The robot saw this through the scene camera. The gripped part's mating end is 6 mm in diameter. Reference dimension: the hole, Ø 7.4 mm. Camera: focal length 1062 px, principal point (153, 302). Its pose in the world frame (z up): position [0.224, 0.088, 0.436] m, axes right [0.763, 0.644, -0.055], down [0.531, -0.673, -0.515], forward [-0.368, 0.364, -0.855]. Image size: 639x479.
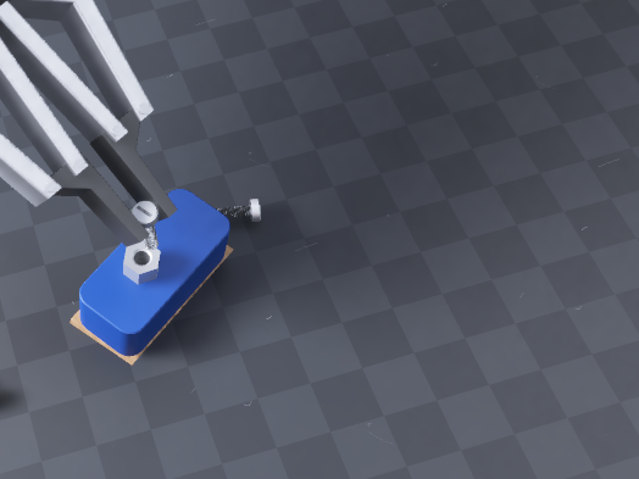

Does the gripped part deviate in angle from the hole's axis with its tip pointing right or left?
Right
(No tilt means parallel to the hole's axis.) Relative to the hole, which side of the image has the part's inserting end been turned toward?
Right
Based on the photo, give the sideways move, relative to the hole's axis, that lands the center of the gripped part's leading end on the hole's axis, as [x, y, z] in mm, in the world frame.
[-4.9, 0.3, 0.6]
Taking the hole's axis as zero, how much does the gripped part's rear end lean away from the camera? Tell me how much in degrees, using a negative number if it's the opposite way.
1
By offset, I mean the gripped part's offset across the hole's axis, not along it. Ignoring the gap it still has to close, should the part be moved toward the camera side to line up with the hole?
No
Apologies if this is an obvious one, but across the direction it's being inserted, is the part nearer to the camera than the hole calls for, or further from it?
nearer
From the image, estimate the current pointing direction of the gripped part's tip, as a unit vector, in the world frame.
[0.02, 0.08, -1.00]
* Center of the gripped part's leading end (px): (151, 244)
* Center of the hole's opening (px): (141, 257)
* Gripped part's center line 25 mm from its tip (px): (144, 213)
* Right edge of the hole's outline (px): (150, 257)
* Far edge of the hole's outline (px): (142, 250)
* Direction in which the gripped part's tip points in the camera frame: [0.12, 0.47, 0.88]
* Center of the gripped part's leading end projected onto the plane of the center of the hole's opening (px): (150, 264)
